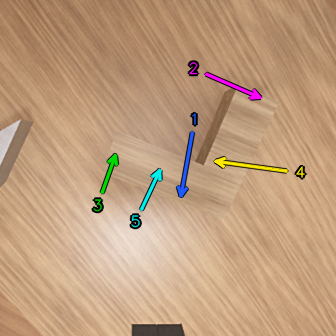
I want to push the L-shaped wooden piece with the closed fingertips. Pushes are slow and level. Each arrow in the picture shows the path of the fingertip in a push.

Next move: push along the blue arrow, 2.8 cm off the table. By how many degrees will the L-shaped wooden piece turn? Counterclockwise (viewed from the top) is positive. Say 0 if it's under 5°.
21
